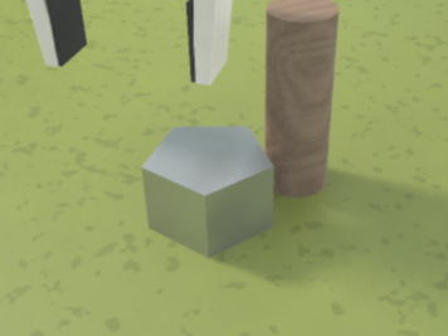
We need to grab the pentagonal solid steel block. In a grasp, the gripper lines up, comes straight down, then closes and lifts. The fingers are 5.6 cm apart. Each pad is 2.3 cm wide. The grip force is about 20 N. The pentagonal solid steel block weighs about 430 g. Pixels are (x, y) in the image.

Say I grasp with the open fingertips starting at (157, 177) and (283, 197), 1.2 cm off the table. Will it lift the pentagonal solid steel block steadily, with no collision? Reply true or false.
true
